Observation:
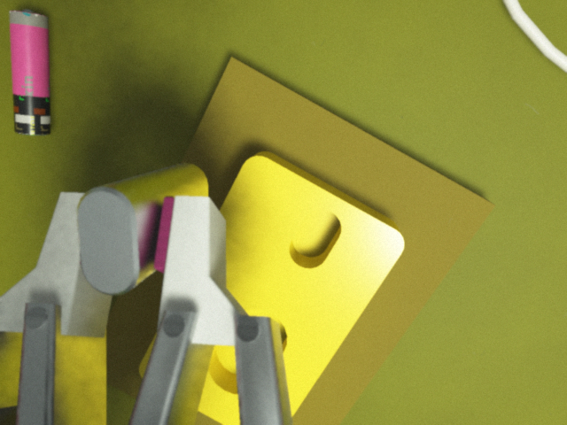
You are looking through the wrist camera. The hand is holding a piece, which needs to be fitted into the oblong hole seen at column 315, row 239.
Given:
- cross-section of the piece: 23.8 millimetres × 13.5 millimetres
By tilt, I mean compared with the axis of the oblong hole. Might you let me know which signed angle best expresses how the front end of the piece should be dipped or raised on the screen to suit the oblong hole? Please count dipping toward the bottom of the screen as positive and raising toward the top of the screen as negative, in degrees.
-2°
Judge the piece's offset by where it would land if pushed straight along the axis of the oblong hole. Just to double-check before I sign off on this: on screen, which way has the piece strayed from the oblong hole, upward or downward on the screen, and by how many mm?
Upward, 23.1 mm
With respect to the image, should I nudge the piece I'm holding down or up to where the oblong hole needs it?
down
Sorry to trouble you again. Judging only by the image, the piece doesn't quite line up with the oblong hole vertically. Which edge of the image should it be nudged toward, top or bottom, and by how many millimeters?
Bottom, 23.1 mm
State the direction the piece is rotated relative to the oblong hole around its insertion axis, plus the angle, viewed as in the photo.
counterclockwise, 28°
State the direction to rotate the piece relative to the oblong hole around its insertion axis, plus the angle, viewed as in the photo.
clockwise, 28°
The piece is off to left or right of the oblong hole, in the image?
Left
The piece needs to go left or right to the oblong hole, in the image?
Right
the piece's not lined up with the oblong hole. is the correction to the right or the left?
to the right
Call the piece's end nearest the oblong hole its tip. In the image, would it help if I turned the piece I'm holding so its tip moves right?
No
